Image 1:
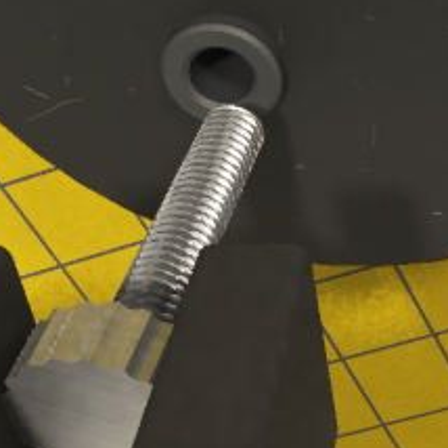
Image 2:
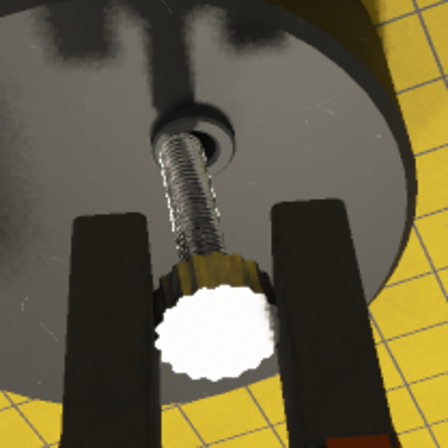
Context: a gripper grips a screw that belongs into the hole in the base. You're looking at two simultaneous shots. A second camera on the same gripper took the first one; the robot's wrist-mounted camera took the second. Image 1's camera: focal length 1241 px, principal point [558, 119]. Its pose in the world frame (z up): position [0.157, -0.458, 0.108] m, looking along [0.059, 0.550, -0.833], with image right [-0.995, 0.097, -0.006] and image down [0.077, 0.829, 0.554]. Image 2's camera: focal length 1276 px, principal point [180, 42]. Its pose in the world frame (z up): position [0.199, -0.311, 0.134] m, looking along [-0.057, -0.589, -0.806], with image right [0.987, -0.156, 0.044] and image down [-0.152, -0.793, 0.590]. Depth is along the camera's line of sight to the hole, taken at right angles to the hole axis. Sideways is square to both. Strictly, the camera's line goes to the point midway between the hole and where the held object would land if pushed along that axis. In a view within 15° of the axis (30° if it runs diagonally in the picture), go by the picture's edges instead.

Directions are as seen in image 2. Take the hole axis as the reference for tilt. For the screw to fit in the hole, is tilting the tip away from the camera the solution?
No

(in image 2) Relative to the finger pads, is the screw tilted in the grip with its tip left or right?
left

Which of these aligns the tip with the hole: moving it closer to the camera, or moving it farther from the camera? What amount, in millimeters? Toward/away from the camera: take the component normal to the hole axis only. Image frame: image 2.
farther, 2.8 mm

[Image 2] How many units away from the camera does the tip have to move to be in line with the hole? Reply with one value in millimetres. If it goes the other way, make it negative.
2.8

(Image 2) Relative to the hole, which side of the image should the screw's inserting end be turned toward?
Right

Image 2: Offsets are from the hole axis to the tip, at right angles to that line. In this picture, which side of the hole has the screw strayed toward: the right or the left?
It has strayed toward the left.

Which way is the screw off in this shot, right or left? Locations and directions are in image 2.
It's off to the left.

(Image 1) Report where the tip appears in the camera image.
[235, 127]

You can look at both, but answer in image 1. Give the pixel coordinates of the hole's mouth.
[220, 79]

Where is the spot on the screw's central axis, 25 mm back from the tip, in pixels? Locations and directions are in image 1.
[121, 369]

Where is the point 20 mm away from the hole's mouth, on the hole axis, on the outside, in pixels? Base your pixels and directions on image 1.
[151, 235]

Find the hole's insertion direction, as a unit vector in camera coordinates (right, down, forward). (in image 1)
[0.01, -0.55, 0.83]

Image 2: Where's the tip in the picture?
[181, 150]

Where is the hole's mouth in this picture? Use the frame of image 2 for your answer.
[194, 150]

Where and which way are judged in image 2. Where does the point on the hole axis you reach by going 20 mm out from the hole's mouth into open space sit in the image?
[204, 278]

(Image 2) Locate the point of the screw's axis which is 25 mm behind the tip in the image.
[212, 302]

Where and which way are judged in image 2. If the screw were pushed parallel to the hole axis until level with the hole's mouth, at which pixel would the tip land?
[179, 133]

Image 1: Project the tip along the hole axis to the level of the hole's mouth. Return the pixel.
[243, 108]

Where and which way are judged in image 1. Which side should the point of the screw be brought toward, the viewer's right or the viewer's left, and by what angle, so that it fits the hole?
The viewer's left, 2°

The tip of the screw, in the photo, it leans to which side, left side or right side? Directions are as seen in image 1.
right
